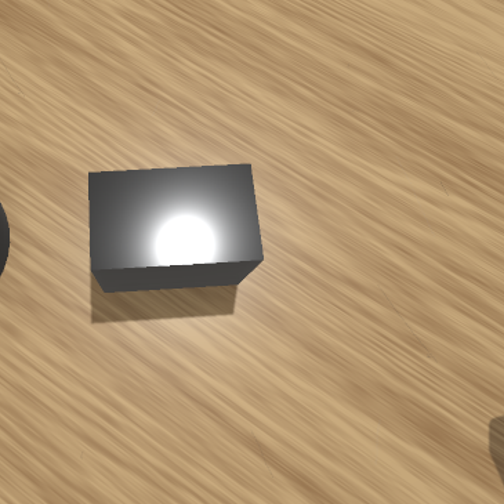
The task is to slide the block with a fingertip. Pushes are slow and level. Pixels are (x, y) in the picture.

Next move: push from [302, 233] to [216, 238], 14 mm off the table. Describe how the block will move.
It slides along with almost no turn.
